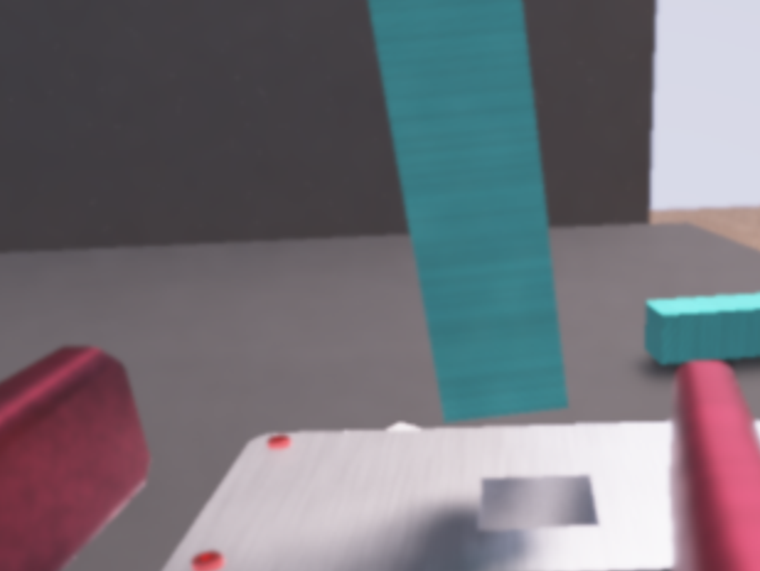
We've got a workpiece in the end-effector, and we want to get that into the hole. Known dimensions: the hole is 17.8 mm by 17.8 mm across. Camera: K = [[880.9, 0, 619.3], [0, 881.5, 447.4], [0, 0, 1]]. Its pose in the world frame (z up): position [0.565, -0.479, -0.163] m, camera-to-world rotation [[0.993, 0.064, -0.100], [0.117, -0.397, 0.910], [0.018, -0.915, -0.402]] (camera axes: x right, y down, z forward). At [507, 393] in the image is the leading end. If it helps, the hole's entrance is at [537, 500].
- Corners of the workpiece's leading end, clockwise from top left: [451, 381], [562, 368], [568, 408], [444, 423]
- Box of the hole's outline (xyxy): [477, 474, 600, 530]
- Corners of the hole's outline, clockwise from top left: [481, 477], [590, 474], [600, 526], [477, 530]
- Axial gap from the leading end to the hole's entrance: 17.6 mm
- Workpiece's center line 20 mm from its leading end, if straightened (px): [502, 256]
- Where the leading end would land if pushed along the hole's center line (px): [510, 501]

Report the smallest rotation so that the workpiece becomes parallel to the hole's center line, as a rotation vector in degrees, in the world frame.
[-1, 6, 0]

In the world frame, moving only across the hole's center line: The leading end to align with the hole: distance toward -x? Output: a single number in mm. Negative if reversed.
-4.1

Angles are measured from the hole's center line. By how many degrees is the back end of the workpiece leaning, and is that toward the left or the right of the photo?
6°, toward the left.

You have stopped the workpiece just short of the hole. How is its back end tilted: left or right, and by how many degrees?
Left, 6°

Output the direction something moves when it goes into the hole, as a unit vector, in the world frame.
[0.00, 0.00, -1.00]

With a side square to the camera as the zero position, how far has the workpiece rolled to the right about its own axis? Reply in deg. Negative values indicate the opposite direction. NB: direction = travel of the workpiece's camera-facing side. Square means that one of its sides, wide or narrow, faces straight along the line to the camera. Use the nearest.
-3
